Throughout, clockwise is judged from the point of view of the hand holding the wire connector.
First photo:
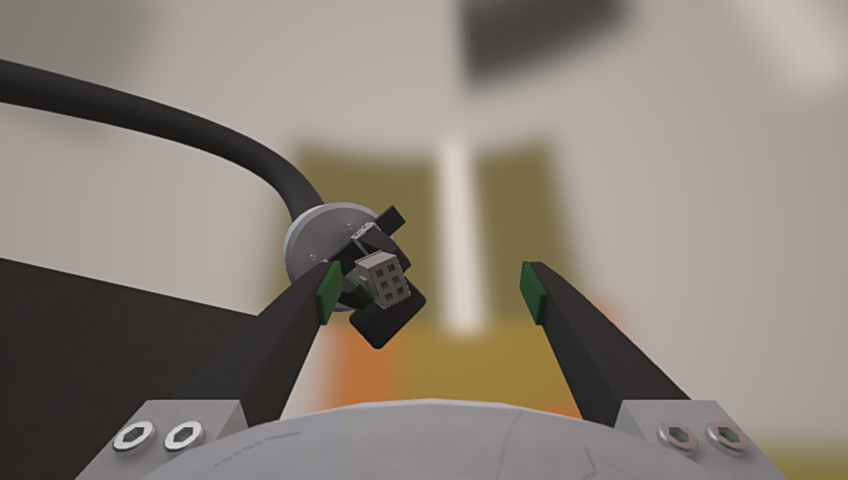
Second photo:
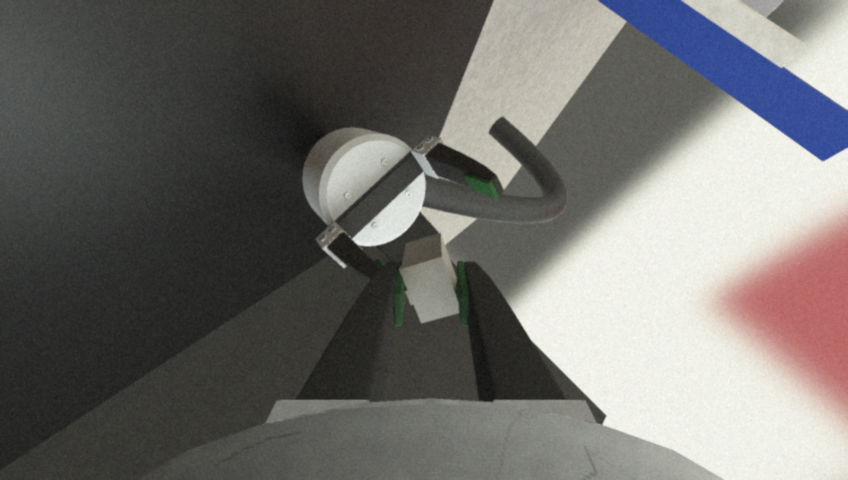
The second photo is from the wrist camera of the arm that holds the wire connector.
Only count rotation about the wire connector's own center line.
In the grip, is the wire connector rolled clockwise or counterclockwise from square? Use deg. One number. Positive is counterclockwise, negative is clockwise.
18.5
